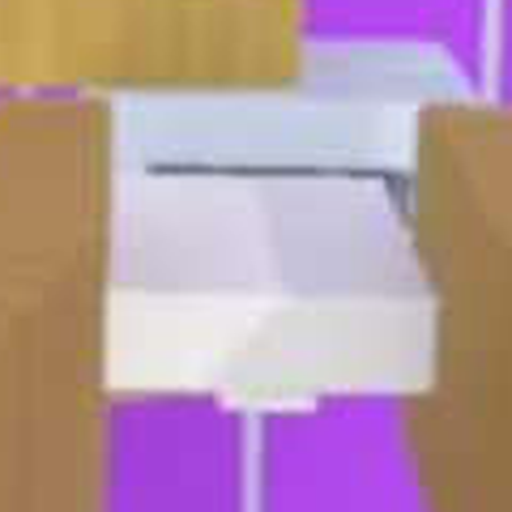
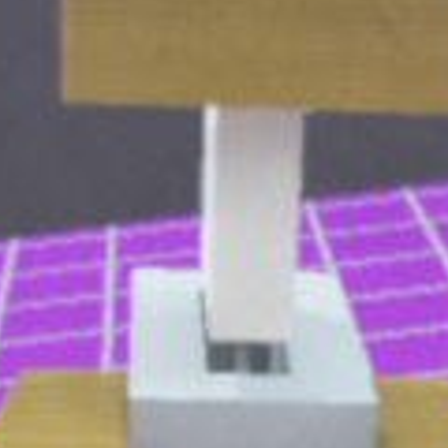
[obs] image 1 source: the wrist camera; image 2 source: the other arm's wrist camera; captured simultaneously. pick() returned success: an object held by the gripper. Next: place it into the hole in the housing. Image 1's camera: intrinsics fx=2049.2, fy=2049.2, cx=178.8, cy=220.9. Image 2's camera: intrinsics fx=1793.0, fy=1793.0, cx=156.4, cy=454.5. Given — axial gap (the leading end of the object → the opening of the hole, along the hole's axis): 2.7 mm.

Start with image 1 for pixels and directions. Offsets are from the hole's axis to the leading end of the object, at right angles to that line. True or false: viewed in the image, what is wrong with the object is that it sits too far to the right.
False
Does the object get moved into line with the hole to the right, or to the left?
right
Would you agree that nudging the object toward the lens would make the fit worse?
Yes
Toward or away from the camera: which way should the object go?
Away from the camera
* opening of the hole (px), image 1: x=278, y=203
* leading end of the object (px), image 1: x=247, y=210
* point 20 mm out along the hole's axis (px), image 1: x=297, y=290
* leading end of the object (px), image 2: x=243, y=300
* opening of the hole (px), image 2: x=242, y=329
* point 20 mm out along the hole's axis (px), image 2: x=256, y=22
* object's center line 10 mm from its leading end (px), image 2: x=249, y=147
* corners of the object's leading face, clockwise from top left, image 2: x=201, y=262, x=273, y=263, x=292, y=344, x=208, y=343
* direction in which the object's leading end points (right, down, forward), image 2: [-0.02, 0.93, 0.37]
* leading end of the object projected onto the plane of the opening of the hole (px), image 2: x=241, y=339
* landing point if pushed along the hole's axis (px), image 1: x=246, y=200
